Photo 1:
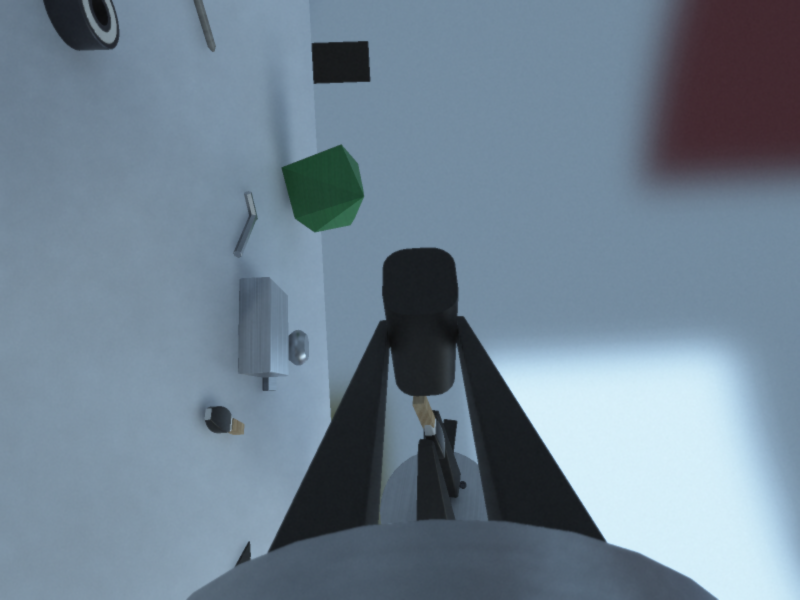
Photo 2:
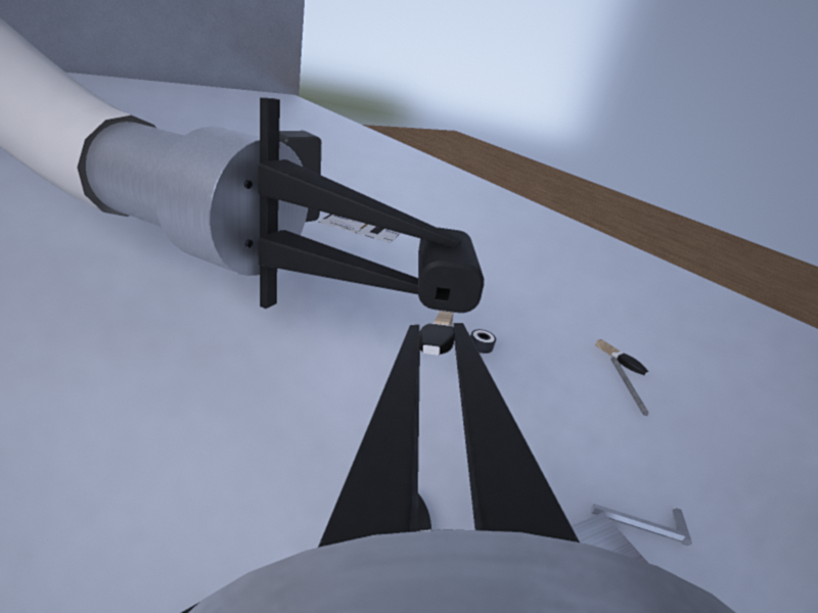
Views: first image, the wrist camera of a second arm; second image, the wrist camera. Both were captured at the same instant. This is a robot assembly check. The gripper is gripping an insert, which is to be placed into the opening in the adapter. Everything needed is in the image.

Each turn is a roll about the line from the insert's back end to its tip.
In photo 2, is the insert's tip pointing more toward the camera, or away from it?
Away

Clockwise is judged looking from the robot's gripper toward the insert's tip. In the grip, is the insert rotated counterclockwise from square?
No

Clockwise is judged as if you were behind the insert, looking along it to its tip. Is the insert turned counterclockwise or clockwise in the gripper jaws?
Clockwise
